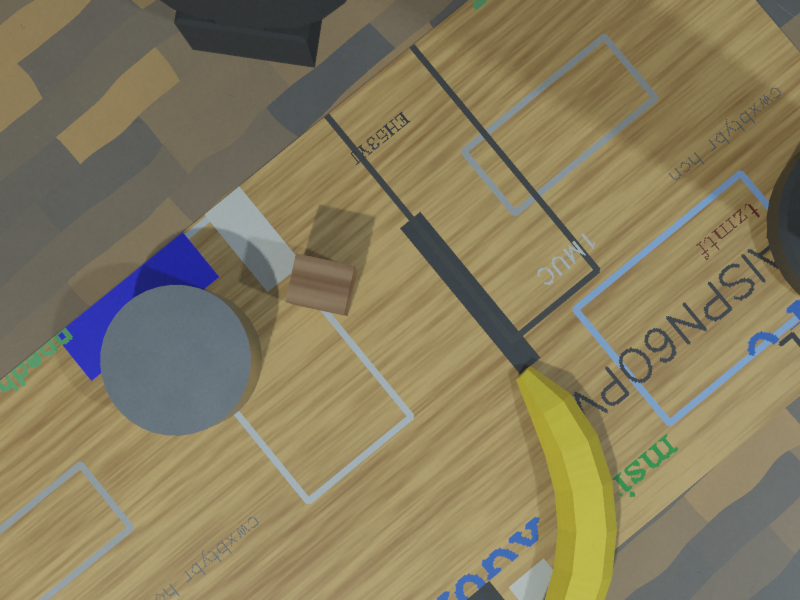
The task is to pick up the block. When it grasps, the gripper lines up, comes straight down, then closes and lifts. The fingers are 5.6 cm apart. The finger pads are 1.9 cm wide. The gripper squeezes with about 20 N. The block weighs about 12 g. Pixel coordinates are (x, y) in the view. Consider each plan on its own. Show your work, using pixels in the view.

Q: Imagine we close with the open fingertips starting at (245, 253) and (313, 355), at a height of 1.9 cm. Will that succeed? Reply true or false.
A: Way in: clear.
The fingers overlap it by 1.6 cm from their tips.
They meet a corner or a slope.
That's too steep for friction to hold.
Answer: false

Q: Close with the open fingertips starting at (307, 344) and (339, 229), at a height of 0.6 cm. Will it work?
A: Way in: clear.
The fingers overlap it by 2.8 cm from their tips.
Width at the pads: 2.2 cm
Once gripped, the pads press on it head-on.
Weight: about 12 g
Center of mass: (322, 285), 0.0 cm horizontally from the middle of where it's gripped
The pads can hold that.
Answer: Yes

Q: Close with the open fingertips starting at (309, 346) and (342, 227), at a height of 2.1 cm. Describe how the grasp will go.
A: Way in: clear.
The fingers overlap it by 1.3 cm from their tips.
Width at the pads: 2.2 cm
Once gripped, the pads press on it head-on.
Weight: about 12 g
Center of mass: (322, 285), 0.2 cm horizontally from the middle of where it's gripped
The pads can hold that.
Answer: It's held firmly, and lifts cleanly.

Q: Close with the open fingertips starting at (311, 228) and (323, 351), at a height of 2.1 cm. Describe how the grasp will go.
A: Way in: clear.
The fingers overlap it by 1.4 cm from their tips.
Width at the pads: 2.5 cm
Once gripped, the pads press on it head-on.
Weight: about 12 g
Center of mass: (322, 285), 0.3 cm horizontally from the middle of where it's gripped
The pads can hold that.
Answer: It's held firmly, and lifts cleanly.

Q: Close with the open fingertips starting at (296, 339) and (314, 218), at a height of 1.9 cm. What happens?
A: Way in: clear.
The fingers overlap it by 1.6 cm from their tips.
Width at the pads: 2.2 cm
Once gripped, the pads press on it head-on.
Weight: about 12 g
Center of mass: (322, 285), 0.8 cm horizontally from the middle of where it's gripped
The pads can hold that.
Answer: It's held firmly, and lifts cleanly.

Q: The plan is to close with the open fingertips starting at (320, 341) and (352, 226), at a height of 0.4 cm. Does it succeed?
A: Way in: clear.
The fingers overlap it by 3.0 cm from their tips.
Width at the pads: 2.1 cm
Once gripped, the pads press on it head-on.
Weight: about 12 g
Center of mass: (322, 285), 0.7 cm horizontally from the middle of where it's gripped
The pads can hold that.
Answer: Yes
